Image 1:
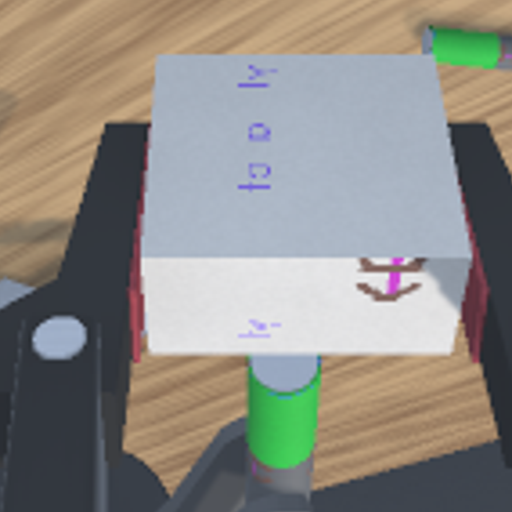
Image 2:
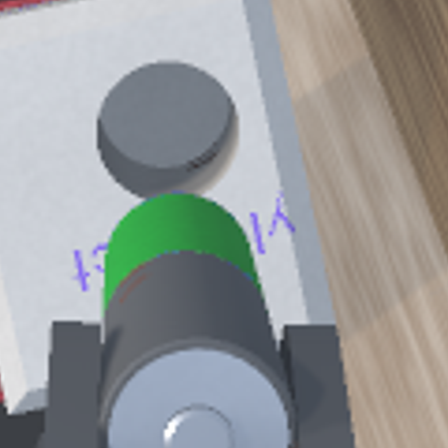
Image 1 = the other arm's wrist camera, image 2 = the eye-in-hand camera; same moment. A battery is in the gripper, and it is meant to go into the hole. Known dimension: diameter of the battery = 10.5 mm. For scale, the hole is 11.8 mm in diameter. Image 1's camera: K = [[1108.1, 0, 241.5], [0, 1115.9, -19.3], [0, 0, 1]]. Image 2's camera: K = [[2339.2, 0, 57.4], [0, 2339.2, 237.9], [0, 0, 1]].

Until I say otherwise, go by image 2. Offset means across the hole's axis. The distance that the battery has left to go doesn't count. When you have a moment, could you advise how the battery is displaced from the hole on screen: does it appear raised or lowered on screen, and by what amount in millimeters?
Lowered, 5.2 mm
